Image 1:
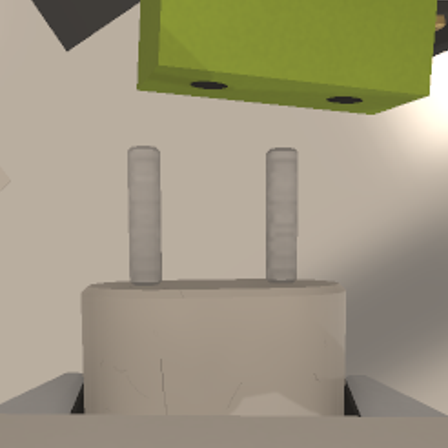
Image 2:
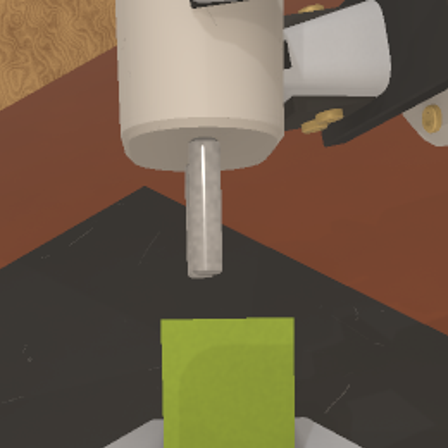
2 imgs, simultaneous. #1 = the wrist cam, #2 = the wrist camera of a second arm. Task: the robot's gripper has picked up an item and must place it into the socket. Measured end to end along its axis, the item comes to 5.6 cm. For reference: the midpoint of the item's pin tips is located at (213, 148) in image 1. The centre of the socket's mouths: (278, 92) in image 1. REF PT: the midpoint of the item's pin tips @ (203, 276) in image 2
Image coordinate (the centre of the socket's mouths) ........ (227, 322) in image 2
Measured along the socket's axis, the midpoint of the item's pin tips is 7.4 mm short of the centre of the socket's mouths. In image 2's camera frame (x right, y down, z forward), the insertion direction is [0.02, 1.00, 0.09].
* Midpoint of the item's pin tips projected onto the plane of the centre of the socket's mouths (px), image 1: (216, 91)
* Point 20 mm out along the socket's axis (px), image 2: (225, 181)
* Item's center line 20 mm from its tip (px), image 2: (200, 141)
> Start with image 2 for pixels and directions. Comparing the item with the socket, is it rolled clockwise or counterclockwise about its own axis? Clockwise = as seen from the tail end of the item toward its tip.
Counterclockwise
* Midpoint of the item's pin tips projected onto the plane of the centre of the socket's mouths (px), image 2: (204, 324)
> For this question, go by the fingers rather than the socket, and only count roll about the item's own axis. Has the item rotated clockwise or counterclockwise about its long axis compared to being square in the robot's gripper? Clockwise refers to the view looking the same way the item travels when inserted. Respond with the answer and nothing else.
Clockwise
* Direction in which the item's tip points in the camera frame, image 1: [-0.01, -0.99, -0.14]
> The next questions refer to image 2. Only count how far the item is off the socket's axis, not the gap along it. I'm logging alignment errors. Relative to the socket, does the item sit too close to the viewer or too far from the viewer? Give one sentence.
It sits too far from the viewer.
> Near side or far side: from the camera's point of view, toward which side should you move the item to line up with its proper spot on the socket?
Near side
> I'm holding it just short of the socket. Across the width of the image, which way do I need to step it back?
To the right.
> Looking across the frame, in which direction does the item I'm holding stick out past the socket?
To the left.
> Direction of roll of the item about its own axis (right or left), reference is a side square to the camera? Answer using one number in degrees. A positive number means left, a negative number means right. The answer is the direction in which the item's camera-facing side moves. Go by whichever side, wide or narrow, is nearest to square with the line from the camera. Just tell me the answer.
-2.9
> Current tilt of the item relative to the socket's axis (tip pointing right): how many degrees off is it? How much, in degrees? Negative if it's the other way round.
0.3
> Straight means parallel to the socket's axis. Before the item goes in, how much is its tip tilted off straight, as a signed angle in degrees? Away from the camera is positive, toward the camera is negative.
+3.6°
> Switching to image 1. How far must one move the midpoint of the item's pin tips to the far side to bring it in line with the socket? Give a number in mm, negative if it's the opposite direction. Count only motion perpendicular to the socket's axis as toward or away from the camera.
-1
